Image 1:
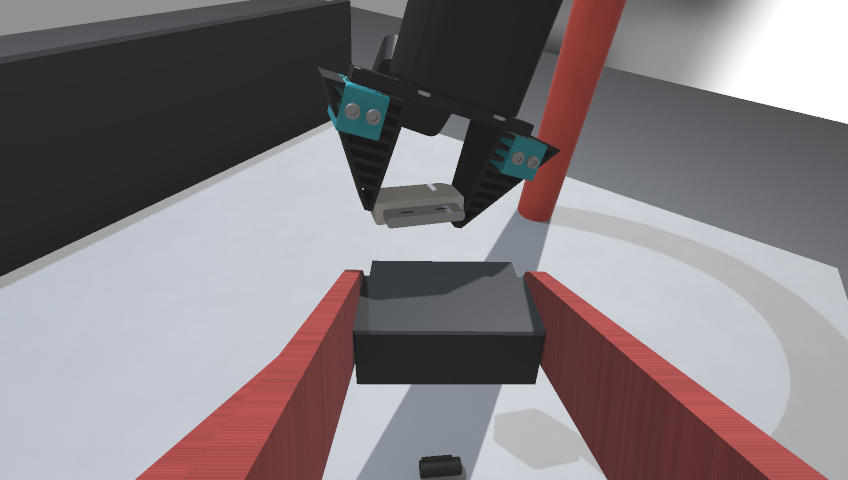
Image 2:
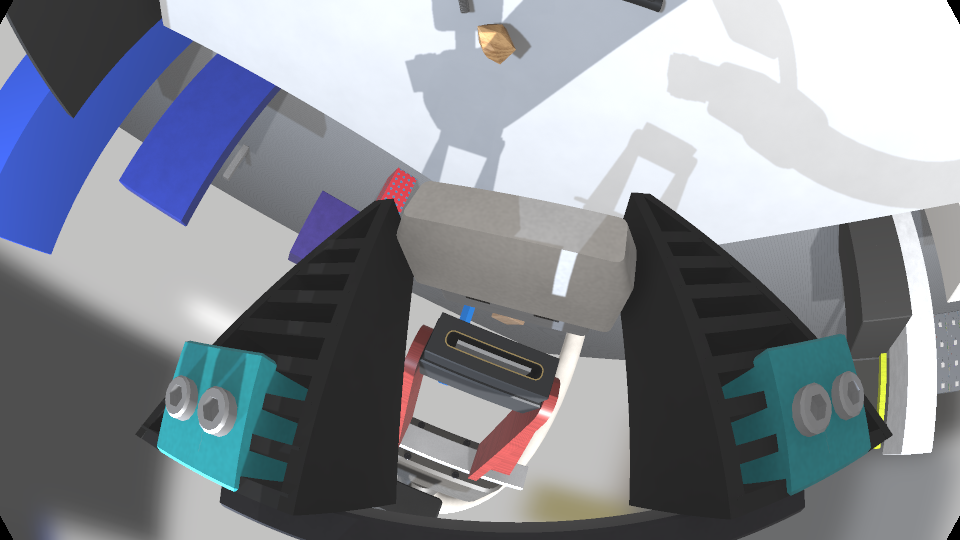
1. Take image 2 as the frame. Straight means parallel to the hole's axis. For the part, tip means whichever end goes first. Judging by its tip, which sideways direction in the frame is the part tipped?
Right
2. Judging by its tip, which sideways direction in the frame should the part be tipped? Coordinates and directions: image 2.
Left
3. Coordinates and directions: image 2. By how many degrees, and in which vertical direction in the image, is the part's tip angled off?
5.9° down
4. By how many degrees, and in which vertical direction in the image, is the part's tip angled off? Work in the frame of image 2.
5.9° down
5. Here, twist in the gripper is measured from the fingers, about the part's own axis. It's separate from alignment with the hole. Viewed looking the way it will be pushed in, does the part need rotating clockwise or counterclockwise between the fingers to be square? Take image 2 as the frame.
counterclockwise
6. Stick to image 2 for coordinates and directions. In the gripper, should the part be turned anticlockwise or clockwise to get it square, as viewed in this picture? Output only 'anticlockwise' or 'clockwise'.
anticlockwise
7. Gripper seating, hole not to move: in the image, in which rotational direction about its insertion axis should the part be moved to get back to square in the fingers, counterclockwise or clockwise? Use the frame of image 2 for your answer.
Counterclockwise
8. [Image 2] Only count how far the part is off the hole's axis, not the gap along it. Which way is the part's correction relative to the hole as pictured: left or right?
Right
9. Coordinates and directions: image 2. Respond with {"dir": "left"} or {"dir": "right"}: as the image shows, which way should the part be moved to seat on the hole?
{"dir": "right"}
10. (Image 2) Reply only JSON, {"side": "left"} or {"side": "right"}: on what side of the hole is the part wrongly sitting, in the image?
{"side": "left"}
